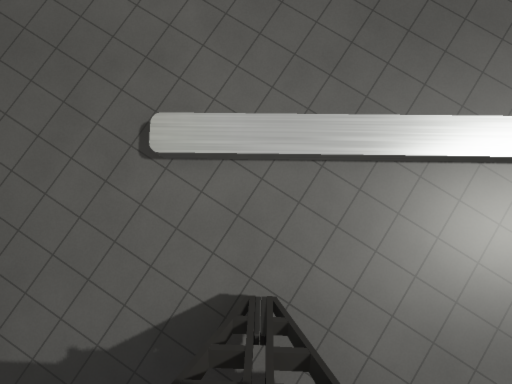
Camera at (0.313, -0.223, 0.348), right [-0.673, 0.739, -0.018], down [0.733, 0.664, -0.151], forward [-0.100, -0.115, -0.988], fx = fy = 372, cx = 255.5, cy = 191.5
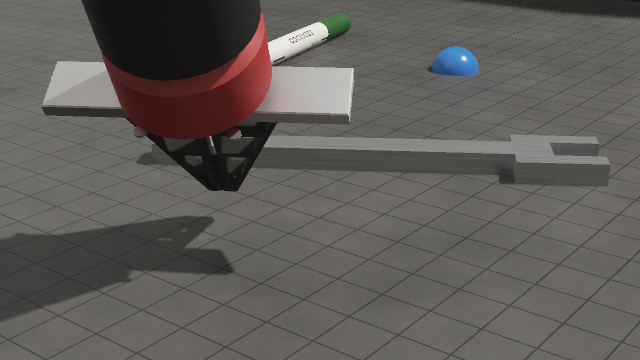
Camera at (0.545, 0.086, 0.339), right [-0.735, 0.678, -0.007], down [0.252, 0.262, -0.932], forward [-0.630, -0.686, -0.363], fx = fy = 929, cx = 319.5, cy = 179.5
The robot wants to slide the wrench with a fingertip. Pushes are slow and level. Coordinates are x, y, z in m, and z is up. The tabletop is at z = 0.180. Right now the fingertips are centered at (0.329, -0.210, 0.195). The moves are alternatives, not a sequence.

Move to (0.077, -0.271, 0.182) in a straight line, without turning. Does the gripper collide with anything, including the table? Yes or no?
Yes

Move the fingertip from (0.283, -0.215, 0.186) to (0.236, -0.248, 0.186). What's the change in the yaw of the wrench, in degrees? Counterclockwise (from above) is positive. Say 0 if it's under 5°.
-19

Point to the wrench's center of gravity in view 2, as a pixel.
(393, 154)

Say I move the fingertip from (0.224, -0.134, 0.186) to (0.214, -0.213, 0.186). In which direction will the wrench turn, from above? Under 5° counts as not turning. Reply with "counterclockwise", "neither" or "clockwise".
counterclockwise

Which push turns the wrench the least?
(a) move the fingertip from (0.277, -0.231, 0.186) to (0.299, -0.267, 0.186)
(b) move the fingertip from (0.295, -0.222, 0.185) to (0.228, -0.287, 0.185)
(a)

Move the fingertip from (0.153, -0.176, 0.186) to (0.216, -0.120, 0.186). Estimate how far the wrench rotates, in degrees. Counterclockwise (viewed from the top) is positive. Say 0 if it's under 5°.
-31
